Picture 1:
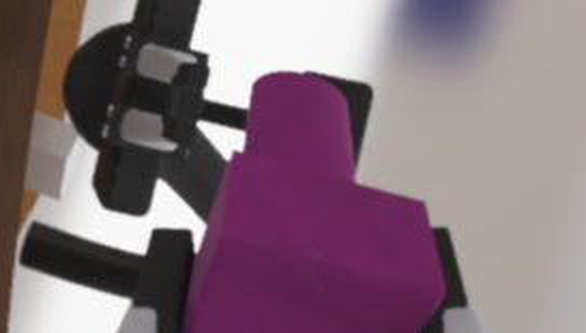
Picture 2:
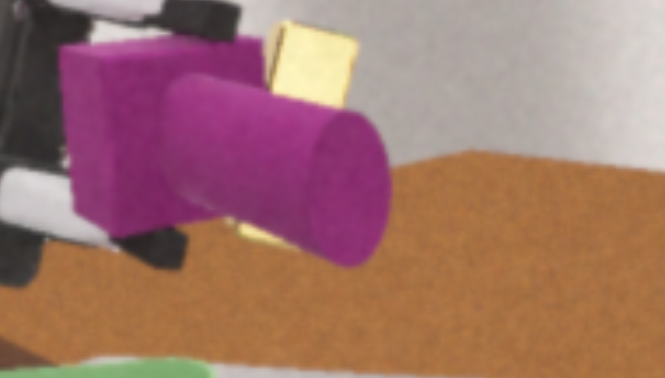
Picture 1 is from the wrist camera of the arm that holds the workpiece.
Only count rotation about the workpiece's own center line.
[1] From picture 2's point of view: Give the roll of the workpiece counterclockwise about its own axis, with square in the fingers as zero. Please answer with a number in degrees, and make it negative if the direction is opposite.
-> 18.6

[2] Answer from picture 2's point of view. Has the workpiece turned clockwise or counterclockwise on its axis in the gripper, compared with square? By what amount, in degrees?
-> 18.6° counterclockwise
